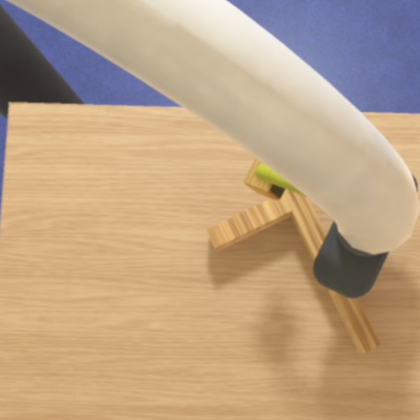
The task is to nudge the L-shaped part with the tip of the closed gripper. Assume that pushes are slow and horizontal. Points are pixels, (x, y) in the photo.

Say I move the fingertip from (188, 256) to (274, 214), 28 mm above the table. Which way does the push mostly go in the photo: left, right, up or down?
right

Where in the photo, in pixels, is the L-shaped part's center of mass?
(304, 253)

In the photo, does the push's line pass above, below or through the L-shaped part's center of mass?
Above it

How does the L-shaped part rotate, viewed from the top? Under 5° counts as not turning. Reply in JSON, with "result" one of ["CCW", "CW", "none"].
{"result": "CW"}
